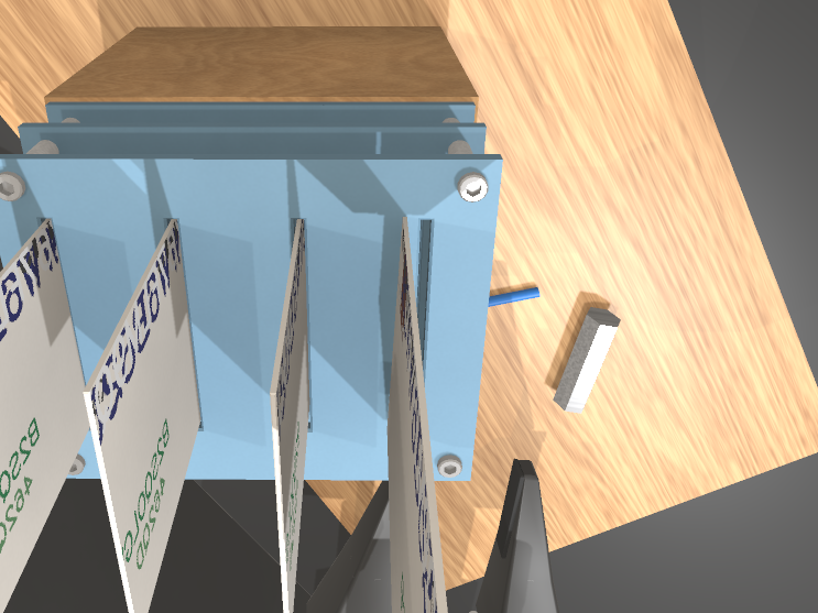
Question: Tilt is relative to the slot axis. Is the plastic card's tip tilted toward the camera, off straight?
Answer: No.

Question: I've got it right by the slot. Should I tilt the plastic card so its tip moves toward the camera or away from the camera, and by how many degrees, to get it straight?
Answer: Tip toward the camera, 2°

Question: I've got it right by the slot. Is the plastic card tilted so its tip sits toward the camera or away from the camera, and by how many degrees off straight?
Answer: Tip away from the camera, 2°

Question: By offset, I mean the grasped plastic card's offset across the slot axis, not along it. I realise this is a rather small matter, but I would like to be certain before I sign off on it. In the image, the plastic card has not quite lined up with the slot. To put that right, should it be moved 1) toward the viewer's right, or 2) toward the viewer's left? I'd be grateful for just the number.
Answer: 1

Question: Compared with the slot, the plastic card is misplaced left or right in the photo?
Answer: Left

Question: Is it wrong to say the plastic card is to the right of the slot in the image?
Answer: Yes

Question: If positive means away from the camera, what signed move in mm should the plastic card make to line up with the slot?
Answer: +2.3 mm

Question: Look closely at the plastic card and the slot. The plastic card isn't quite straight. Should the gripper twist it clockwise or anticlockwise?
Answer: anticlockwise

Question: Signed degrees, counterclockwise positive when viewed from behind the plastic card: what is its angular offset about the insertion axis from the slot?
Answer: -2

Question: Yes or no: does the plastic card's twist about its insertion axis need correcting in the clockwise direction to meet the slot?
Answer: No
